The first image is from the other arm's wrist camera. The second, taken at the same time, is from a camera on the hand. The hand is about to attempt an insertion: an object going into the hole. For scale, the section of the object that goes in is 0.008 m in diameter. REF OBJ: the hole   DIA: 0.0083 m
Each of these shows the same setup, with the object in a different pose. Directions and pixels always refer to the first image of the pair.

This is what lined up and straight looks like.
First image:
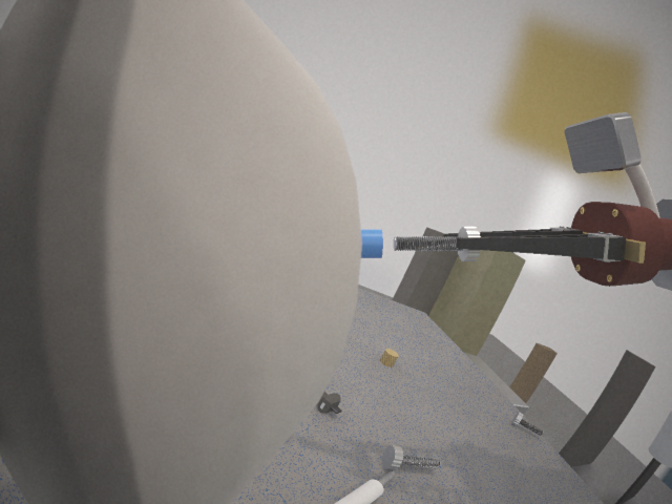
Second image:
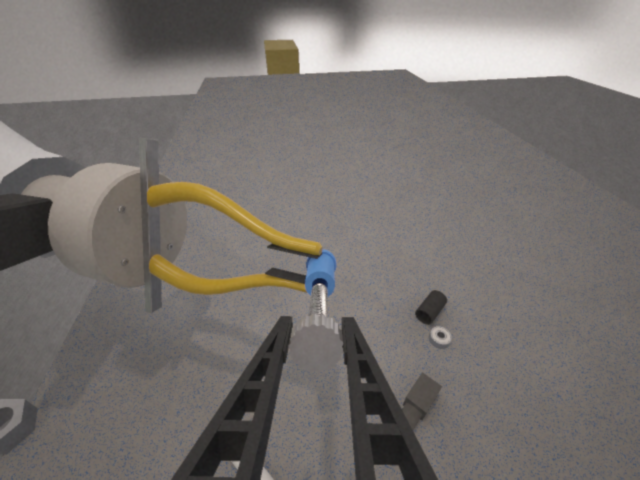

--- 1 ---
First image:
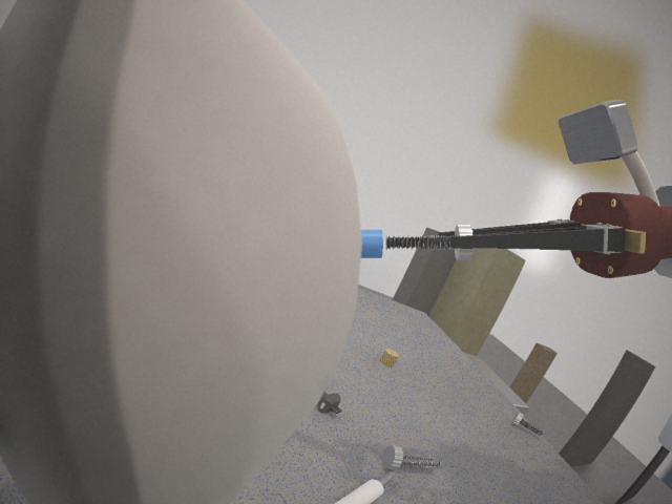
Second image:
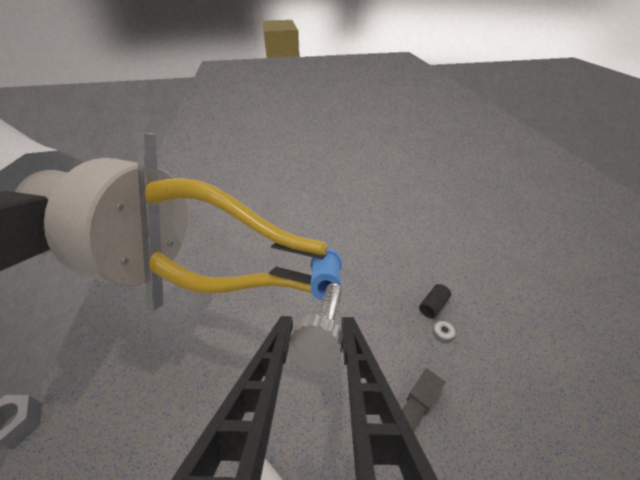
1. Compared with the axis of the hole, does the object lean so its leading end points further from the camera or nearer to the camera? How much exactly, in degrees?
Further, 10°
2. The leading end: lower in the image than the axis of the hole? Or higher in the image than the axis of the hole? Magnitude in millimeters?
Higher, 0.6 mm
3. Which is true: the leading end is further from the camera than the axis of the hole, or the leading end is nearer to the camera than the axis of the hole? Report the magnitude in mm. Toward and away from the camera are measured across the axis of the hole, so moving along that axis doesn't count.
Further, 4.2 mm
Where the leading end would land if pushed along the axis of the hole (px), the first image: (380, 242)
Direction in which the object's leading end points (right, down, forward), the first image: [-0.98, 0.00, 0.21]

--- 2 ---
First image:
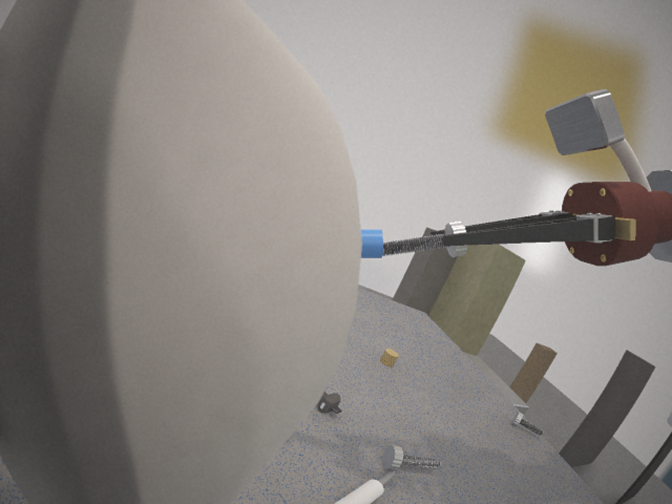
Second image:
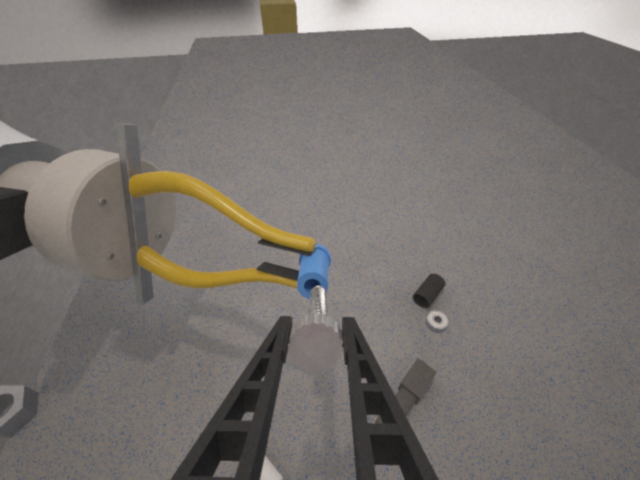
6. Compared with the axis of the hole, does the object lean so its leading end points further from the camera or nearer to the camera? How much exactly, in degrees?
Further, 1°
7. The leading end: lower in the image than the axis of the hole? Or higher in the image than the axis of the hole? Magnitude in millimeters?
Lower, 3.2 mm
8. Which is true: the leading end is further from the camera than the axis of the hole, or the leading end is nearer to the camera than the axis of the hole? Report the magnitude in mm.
Further, 3.4 mm
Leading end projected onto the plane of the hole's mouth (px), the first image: (380, 249)
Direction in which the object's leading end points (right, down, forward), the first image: [-0.99, 0.14, 0.05]
